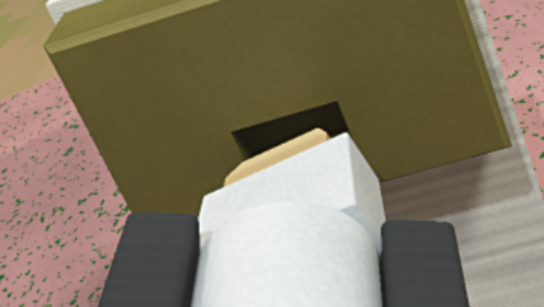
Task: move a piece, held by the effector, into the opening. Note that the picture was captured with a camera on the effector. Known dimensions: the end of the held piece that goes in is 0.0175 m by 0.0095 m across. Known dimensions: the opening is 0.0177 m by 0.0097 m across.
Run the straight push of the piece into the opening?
No. Swing the piece's back end 2 deg to the near side, pivoting on its tip. Roll it 10 deg clockwise, as seen from its back end. Shift the piece 1.9 mm to the near side. Then guide it straight in.

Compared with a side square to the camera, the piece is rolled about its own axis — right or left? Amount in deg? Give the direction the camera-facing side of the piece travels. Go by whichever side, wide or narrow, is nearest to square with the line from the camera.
32 deg left

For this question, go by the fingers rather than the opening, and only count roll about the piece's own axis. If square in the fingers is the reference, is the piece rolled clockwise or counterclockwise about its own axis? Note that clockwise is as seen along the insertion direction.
Counterclockwise

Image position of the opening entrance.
[294, 141]

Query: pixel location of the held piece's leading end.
[291, 162]

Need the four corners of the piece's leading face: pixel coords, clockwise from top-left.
[242, 162], [318, 128], [340, 161], [266, 194]

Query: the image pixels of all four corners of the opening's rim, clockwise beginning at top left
[230, 131], [337, 100], [357, 150], [252, 180]

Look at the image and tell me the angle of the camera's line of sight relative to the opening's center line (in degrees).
36

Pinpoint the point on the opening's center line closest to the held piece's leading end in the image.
[293, 152]

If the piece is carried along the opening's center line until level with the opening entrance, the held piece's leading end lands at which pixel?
[292, 151]
